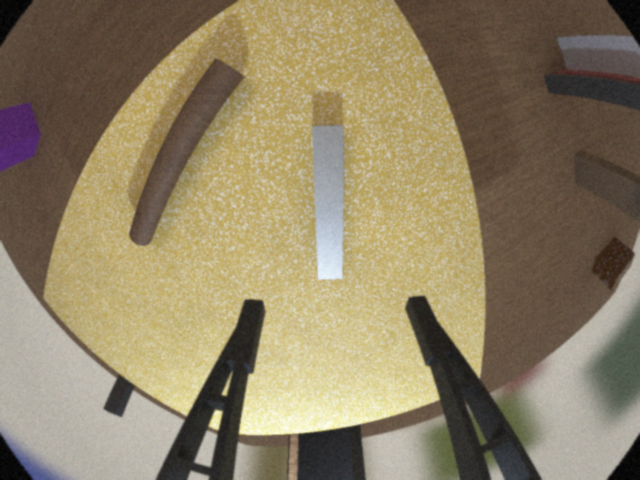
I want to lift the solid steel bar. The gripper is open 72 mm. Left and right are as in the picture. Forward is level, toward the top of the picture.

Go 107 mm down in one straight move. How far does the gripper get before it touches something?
All the way
